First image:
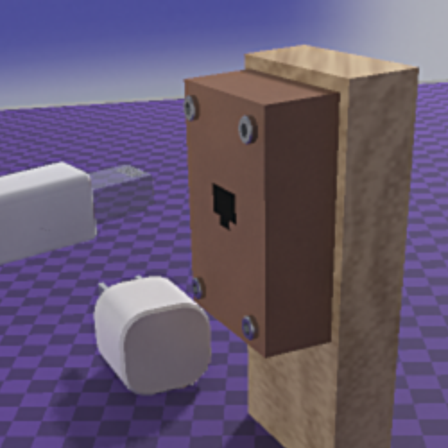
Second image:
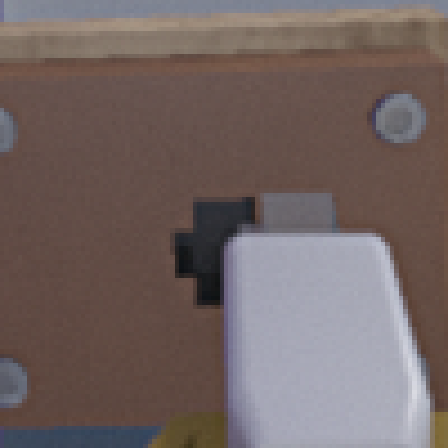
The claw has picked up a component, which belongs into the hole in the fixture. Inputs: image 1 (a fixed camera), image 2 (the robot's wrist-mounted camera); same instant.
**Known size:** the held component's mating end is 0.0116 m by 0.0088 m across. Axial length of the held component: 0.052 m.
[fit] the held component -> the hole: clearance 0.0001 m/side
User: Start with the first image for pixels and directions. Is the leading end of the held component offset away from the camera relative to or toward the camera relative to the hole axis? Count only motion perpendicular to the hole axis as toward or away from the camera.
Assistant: Away
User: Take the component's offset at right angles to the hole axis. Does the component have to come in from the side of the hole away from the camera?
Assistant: Yes
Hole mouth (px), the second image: [225, 252]
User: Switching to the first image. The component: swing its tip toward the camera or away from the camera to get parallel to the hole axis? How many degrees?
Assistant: 7° toward
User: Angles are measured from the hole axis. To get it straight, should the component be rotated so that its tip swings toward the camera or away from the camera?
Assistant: Toward the camera
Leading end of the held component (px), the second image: [296, 247]
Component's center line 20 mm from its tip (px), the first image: [59, 205]
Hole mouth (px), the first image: [224, 203]
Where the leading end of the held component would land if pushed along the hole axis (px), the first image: [214, 170]
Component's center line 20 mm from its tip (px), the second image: [308, 330]
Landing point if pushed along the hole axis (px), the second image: [283, 209]
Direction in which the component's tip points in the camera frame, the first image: [0.88, -0.32, 0.35]
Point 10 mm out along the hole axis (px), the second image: [229, 274]
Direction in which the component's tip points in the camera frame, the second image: [0.08, -0.27, 0.96]
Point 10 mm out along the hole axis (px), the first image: [183, 211]
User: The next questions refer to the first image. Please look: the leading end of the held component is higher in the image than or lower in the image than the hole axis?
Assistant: Higher
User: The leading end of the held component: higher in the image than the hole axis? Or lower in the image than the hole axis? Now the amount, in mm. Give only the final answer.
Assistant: 7.4 mm higher
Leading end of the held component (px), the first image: [141, 184]
